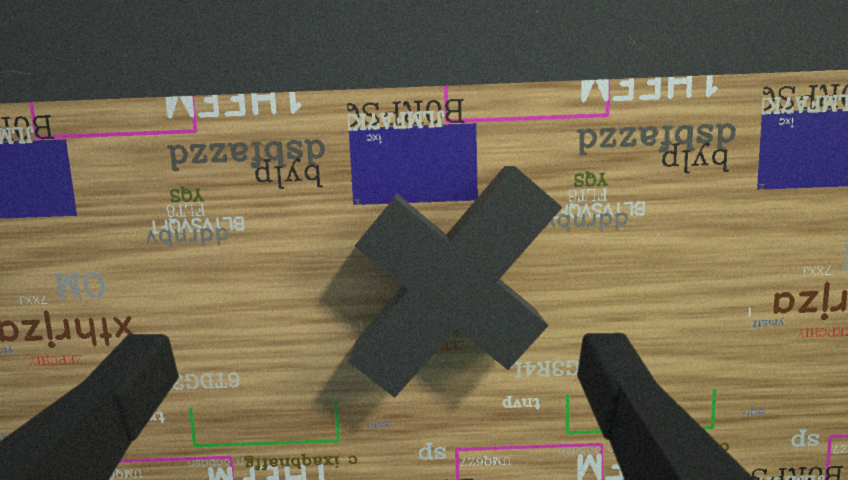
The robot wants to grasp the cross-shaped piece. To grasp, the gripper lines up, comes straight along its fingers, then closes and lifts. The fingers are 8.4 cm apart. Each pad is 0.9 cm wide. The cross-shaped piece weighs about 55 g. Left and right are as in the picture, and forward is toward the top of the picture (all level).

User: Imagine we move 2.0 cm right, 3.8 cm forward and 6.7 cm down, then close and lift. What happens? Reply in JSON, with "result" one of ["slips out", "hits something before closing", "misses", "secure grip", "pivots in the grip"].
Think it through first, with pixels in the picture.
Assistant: Open fingertips: [329, 168] and [582, 167]
Their height above the table: 2.0 cm
Way in: clear.
The fingers overlap it by 0.2 cm from their tips.
They meet a corner or a slope.
That's too steep for friction to hold.
Answer: {"result": "slips out"}
